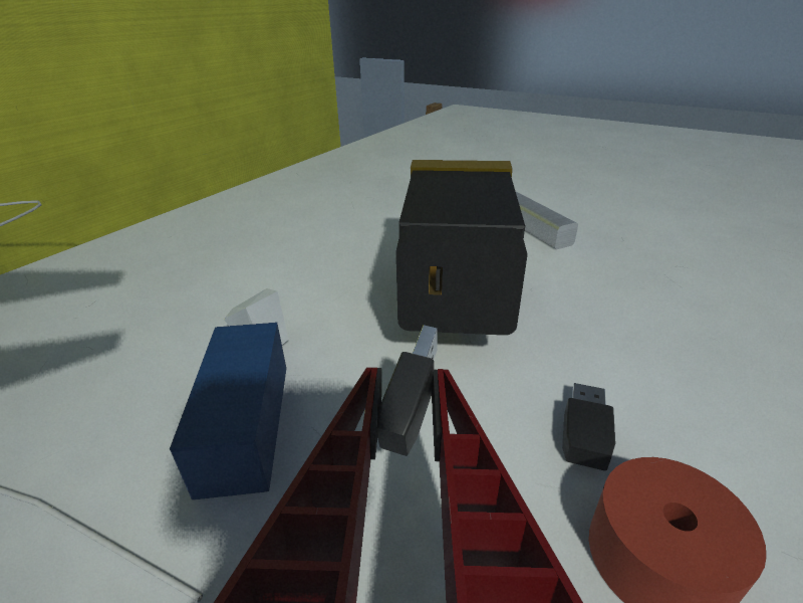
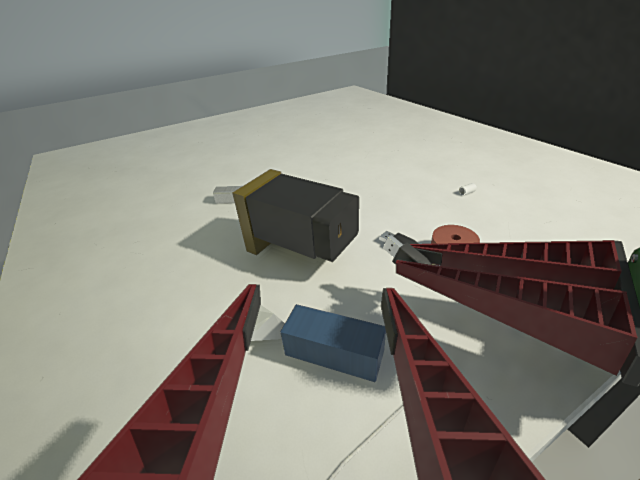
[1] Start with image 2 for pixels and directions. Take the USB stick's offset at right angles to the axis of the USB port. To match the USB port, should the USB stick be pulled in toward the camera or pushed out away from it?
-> Pushed out
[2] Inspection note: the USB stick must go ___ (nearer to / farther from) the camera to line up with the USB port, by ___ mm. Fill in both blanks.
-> Farther from, 2 mm
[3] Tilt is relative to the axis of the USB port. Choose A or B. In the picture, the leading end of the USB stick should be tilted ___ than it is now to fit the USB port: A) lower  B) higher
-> A
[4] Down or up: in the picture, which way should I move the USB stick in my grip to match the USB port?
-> down
